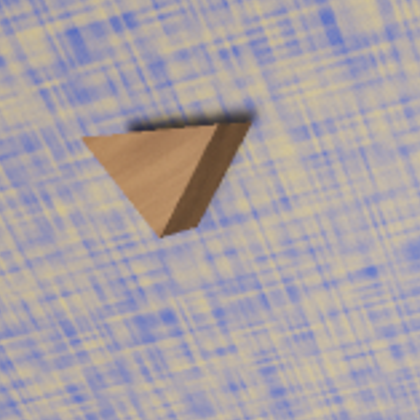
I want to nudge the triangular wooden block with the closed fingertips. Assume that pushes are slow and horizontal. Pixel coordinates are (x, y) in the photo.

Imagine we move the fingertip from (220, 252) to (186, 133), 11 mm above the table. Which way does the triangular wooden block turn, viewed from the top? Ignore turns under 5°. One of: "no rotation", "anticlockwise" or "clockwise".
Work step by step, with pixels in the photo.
In the photo, it goes mostly up.
The center of mass is at (172, 164). Projected to the push's height, it's at (166, 165).
The push's line passes right of the center of mass.
Pushing up, right of the center of mass, turns it counterclockwise.
Answer: anticlockwise
